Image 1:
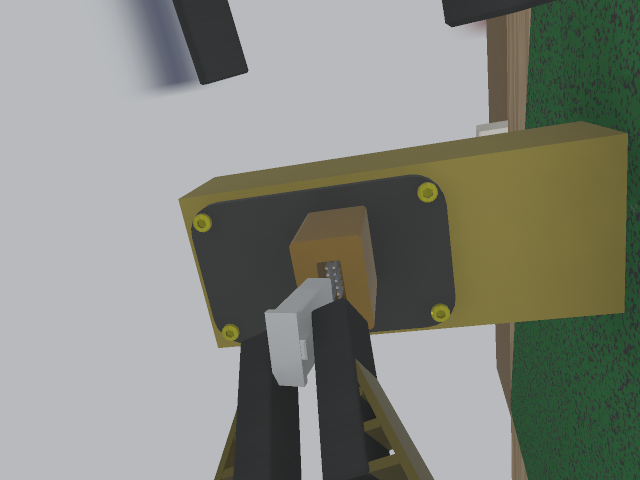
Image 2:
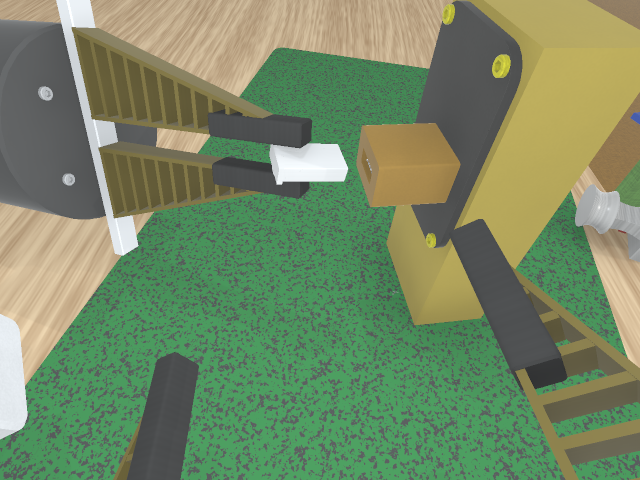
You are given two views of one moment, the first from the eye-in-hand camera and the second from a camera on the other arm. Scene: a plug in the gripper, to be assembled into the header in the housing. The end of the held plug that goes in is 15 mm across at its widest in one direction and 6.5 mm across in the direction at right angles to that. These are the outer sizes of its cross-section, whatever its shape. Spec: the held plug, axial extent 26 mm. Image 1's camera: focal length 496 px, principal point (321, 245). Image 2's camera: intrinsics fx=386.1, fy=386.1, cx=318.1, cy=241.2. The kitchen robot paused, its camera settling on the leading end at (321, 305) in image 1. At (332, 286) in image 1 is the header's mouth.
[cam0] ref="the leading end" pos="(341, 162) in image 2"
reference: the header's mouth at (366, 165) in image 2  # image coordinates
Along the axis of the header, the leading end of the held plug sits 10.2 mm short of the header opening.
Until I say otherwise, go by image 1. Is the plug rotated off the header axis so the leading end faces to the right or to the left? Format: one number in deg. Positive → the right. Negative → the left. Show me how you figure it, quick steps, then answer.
Leading end at (321, 305)
20 mm back along its center line: (295, 337)
If it were straight, that would be at (309, 345)
The difference has a component of 16.2 px to the left
At about 4.54 px/mm, that's 16.2 / 4.54 = 3.6 mm
Its back end leans asin(3.6 / 20) = 10° that way, so its leading end points to the right
=> 10

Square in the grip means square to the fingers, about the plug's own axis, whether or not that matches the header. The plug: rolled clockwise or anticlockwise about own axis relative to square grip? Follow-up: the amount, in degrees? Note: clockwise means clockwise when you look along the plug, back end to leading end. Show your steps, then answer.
Across its leading end, its midline runs from (309, 305) to (333, 305)
Square in the fingers, that would run from (311, 309) to (332, 301)
So it's rolled about 23° clockwise
=> 23 deg clockwise

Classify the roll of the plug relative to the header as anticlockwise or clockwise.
clockwise

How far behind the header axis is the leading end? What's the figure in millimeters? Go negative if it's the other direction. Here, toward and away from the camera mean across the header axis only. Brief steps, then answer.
Image 1: leading end at (321, 305), header at (332, 286)
Image 2: leading end at (341, 162), header at (366, 165)
Let g be the gap along the axis, d the offset away from image 1's camera, and s the offset to the right in image 1
s ≈ -1.4 mm
In image 1 it looks 5.3 mm out along the axis: 0.42 g + 0.91 d + 0.01 s = 5.3
In image 2 it looks 9.6 mm out along the axis: 0.97 g + 0.12 d + 0.23 s = 9.6
Solving: g = 10.1 mm, d = 1.2 mm
=> 1.2

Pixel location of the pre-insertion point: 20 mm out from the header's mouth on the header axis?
(323, 321)

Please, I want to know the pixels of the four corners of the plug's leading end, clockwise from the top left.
(306, 277), (330, 277), (336, 332), (312, 332)

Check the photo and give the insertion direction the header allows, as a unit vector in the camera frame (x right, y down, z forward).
[0.13, -0.33, 0.93]

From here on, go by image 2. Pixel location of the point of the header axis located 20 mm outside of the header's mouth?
(316, 168)

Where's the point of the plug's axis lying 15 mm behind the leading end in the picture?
(303, 162)

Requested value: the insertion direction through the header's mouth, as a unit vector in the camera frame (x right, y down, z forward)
[0.99, -0.07, 0.13]

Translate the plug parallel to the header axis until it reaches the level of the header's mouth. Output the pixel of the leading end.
(366, 161)

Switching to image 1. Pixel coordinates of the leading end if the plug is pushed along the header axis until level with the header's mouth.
(326, 289)

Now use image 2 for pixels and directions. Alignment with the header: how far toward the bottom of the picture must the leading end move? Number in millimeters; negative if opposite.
1.7

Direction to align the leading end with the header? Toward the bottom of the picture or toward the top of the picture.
down
